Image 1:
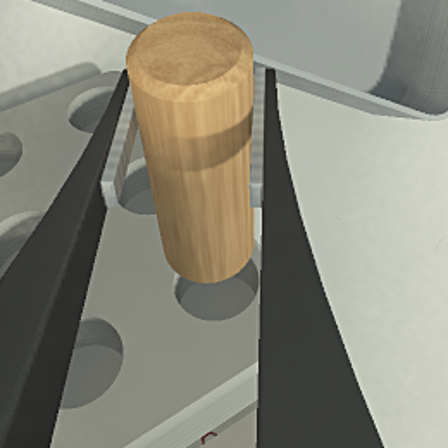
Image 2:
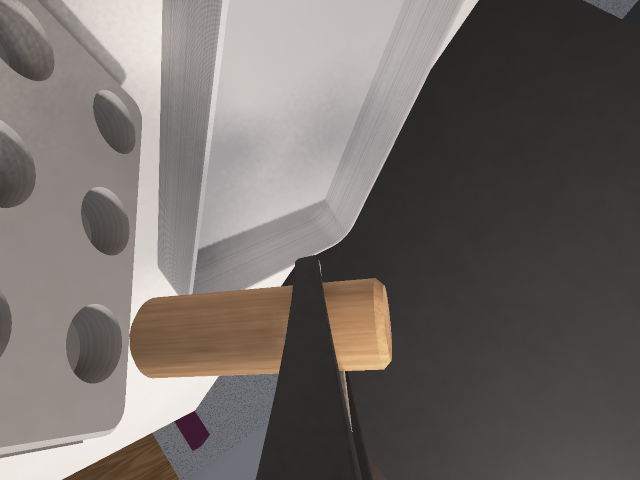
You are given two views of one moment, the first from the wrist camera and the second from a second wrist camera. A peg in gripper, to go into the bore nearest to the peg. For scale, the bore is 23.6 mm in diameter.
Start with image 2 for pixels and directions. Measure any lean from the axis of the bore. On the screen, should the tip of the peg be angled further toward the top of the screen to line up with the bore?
No
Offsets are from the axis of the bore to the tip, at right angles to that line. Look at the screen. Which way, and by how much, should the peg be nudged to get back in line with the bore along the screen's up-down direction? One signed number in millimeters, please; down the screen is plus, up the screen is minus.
-0.7 mm
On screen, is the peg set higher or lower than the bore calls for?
lower
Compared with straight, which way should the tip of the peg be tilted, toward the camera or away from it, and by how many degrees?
Toward the camera, 3°
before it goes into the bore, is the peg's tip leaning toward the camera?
no
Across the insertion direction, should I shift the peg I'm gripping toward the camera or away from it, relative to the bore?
I should shift it away from the camera.
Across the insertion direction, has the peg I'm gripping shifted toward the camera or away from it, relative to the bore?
It has shifted toward the camera.
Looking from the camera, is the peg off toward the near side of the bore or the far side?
Near side
